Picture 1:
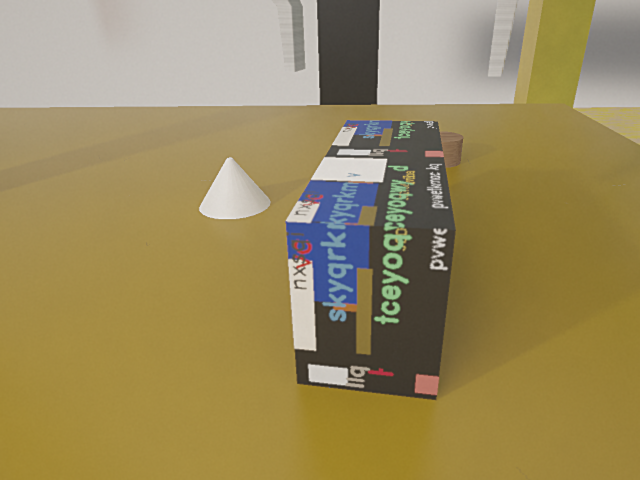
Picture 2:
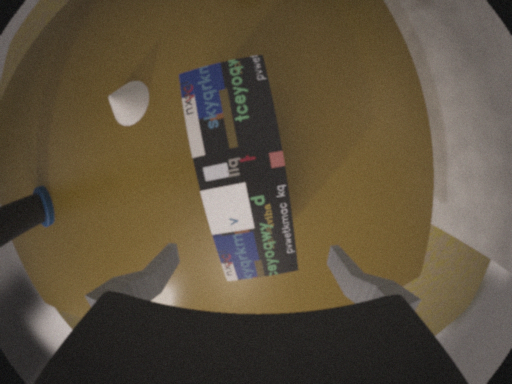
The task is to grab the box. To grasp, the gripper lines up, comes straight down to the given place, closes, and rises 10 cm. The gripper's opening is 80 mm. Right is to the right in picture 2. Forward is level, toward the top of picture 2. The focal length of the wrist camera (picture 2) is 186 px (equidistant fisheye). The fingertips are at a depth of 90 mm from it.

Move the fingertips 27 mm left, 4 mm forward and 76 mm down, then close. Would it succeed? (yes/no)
no

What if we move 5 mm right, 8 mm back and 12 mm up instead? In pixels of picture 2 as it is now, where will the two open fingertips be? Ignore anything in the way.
(183, 279) and (343, 278)

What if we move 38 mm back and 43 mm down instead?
(204, 264) and (303, 265)

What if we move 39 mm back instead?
(191, 303) and (316, 304)

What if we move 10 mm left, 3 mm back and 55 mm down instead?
(191, 219) and (291, 221)
